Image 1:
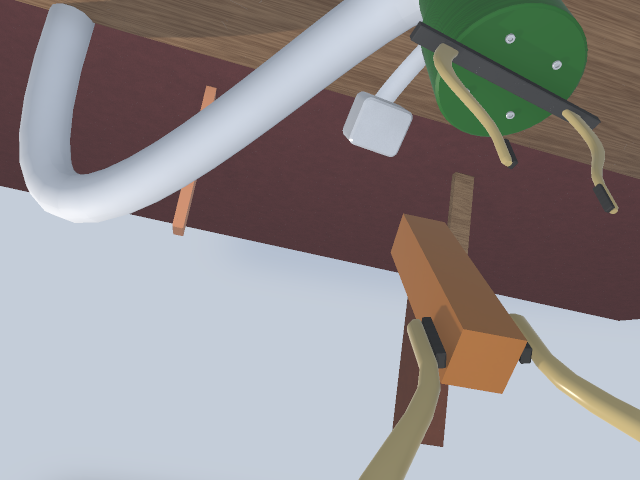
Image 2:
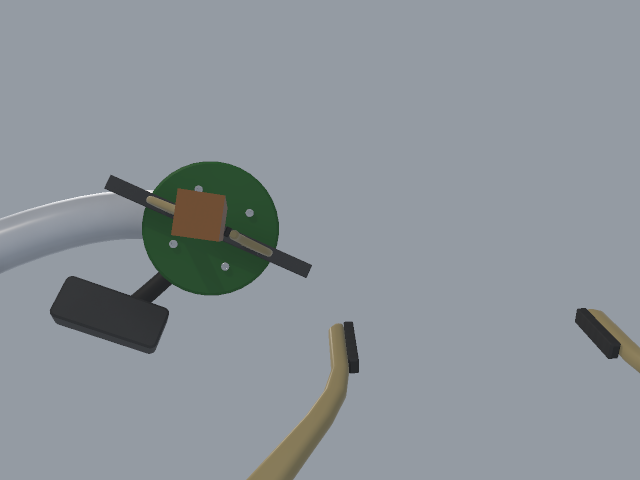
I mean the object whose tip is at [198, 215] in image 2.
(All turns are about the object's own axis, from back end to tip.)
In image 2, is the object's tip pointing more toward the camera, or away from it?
toward

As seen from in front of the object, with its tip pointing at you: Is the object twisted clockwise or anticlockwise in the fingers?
anticlockwise

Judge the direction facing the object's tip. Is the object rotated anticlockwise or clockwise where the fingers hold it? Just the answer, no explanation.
anticlockwise
